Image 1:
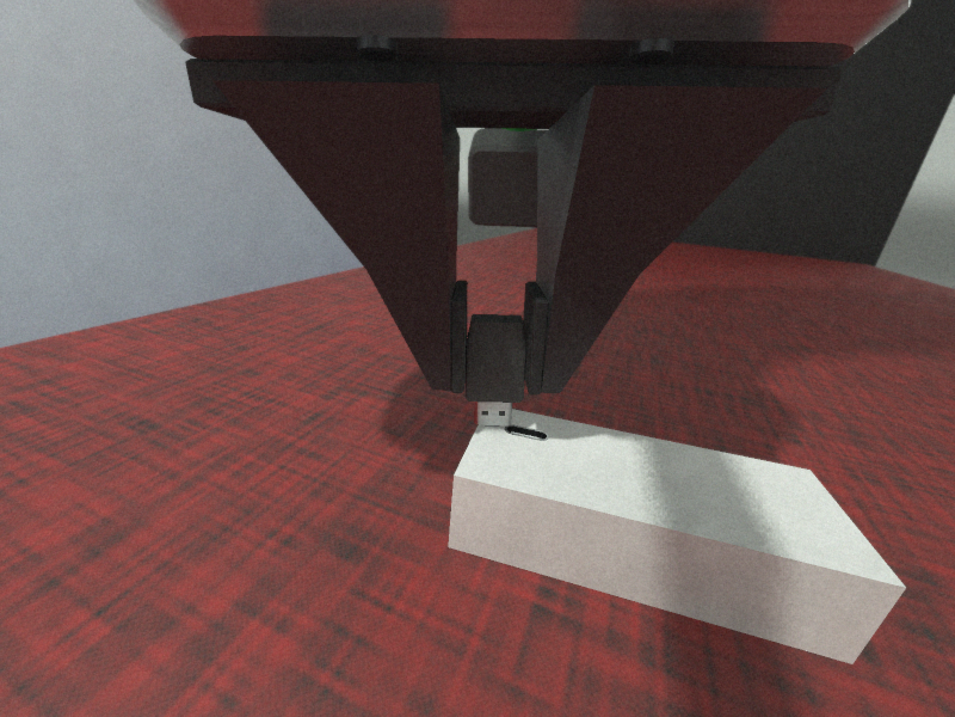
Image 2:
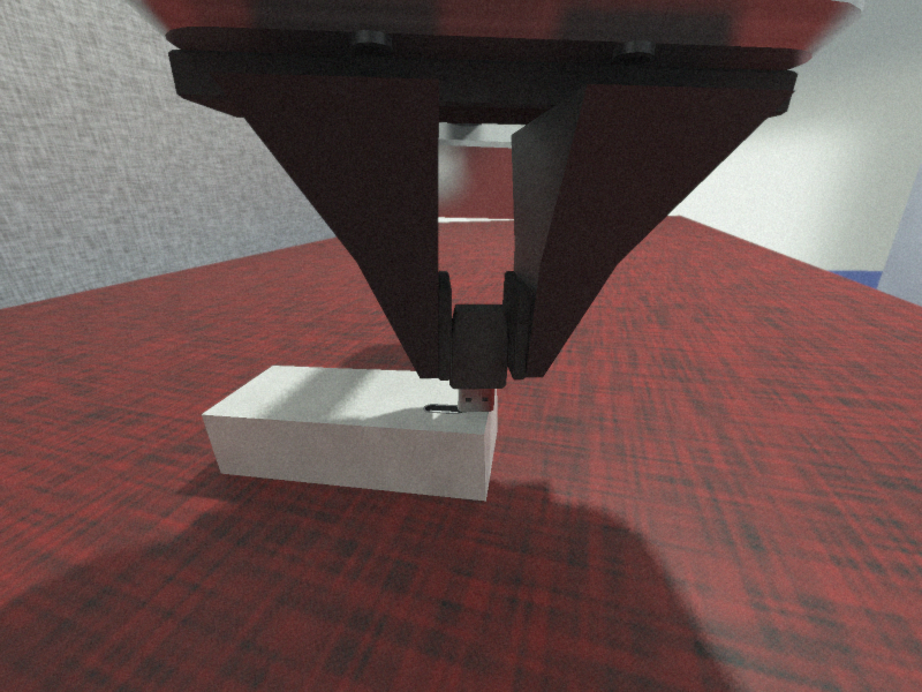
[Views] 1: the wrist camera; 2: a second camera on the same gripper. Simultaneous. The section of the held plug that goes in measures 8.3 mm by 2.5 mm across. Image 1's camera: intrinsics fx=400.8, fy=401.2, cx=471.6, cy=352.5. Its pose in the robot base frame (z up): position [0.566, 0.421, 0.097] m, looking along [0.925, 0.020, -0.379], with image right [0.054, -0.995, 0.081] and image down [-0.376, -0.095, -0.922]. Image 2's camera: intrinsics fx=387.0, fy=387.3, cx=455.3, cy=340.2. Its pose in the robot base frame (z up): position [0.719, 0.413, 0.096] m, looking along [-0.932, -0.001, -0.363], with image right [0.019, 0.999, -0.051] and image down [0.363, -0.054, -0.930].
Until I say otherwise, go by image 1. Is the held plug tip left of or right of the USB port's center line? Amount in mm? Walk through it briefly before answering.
Tip at [492, 423], USB port at [526, 432]
Gap along the axis ≈ 0.4 mm
Pushed straight in, it lands at [492, 425]
Its miss has a component of 34.7 px left
Scale that way ≈ 4.59 px/mm
Offset = 34.7 / 4.59 = 7.6 mm
=> Left, 7.6 mm
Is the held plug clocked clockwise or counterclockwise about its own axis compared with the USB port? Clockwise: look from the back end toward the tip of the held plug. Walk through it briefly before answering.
Across its tip, its midline runs from [474, 423] to [511, 423]
Matched to the USB port, that would run from [474, 420] to [511, 426]
So it's rolled about 14° counterclockwise
=> Counterclockwise
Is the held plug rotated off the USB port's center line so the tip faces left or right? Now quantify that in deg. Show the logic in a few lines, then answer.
Tip at [492, 423]
20 mm back along its center line: [496, 338]
If it were straight, that would be at [502, 338]
The difference has a component of 6.6 px left
At about 4.94 px/mm, that's 6.6 / 4.94 = 1.3 mm
Its back end leans asin(1.3 / 20) = 4° that way, so its tip points right
=> Right, 4°
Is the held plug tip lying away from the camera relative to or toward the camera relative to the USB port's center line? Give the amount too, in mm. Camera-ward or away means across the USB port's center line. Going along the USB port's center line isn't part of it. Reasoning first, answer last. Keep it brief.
Image 1: tip at [492, 423], USB port at [526, 432]
Image 2: tip at [475, 409], USB port at [443, 408]
Let g be the gap along the axis, d the offset away from image 1's camera, and s the offset to the right in image 1
s ≈ -7.6 mm
In image 1 it looks 0.6 mm out along the axis: 0.84 g + 0.54 d + 0.03 s = 0.6
In image 2 it looks -0.7 mm out along the axis: 0.86 g - 0.51 d + 0.08 s = -0.7
Solving: g = 0.4 mm, d = 0.9 mm
=> Away, 0.9 mm
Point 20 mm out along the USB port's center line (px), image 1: [539, 347]
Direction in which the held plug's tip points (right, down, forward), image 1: [-0.02, 0.93, 0.37]
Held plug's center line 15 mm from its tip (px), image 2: [478, 348]
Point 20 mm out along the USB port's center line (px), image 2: [437, 327]
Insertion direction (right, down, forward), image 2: [0.05, 0.93, 0.36]
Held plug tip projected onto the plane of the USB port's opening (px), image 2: [475, 411]
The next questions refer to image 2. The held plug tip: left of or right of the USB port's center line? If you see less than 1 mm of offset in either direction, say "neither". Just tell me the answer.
Right
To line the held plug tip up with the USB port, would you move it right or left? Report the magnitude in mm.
Left, 7.4 mm
